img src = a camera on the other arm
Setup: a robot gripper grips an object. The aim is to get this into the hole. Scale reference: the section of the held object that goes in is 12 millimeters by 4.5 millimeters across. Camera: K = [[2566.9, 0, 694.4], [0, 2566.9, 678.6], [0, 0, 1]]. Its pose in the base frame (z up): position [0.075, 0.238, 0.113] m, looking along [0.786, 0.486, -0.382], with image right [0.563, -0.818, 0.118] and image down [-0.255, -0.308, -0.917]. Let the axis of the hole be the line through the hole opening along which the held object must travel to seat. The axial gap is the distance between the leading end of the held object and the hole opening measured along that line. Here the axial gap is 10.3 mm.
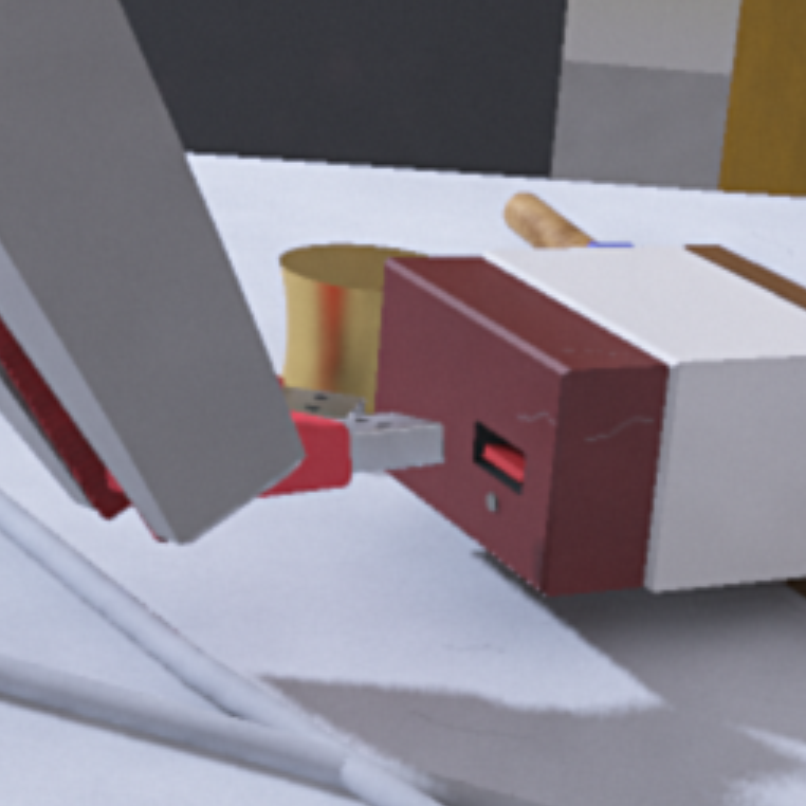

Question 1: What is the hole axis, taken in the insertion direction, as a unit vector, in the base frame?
[0.91, -0.41, 0.00]
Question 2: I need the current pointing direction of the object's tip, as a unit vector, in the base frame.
[0.93, -0.36, 0.03]
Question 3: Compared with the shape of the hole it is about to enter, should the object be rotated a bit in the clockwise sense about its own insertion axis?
Yes
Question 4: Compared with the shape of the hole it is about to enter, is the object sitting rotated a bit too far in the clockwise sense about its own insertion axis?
No
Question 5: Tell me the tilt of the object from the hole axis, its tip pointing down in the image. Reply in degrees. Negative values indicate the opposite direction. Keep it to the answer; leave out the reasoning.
-2.6
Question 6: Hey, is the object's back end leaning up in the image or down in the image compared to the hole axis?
down
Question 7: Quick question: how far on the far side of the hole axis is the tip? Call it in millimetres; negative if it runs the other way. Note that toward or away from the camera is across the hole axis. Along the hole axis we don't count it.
-0.8
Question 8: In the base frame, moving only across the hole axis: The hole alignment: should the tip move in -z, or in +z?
-z
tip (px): (419, 437)
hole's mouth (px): (498, 457)
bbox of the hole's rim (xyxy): [471, 418, 525, 497]
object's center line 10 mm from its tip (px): (339, 446)
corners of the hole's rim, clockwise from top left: (475, 418), (525, 453), (521, 497), (471, 461)
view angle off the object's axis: 62.3°
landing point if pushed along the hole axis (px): (499, 432)
